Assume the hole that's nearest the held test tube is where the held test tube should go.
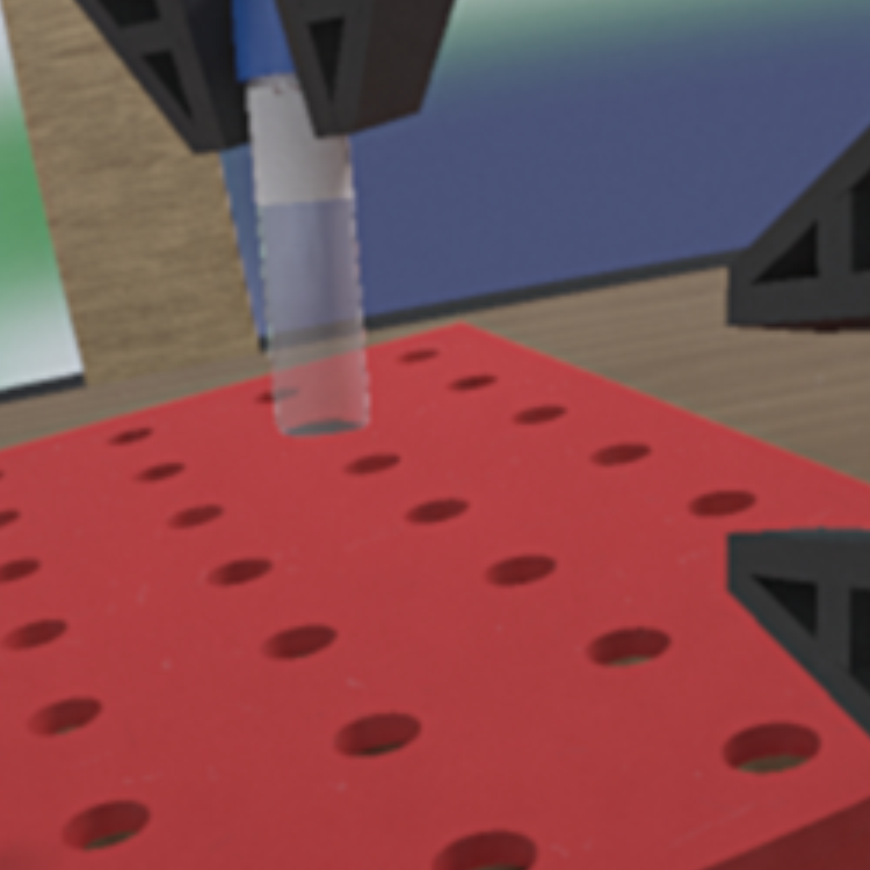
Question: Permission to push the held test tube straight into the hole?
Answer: No. Tilt the held test tube's rear end 7 degrees left and 7 degrees towards the camera, pivoting on its leading end. Move the held test tube 1.5 mm left. Then push it straight in.
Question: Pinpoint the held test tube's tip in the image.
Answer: (324, 428)
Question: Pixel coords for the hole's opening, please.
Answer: (376, 734)
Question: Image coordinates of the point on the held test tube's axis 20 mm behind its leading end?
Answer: (305, 208)
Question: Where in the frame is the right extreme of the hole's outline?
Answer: (421, 724)
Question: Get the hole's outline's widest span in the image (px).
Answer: 92
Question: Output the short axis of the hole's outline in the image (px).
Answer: 41
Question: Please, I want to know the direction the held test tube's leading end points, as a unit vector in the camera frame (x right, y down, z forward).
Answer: [0.07, 0.98, 0.18]
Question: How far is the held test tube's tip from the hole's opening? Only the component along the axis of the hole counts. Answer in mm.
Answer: 31.4 mm
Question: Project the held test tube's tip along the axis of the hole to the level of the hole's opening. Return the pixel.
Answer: (392, 732)
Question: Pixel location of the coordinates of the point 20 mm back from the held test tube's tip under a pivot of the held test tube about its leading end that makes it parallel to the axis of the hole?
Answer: (278, 214)
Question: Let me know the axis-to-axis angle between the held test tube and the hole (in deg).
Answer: 10
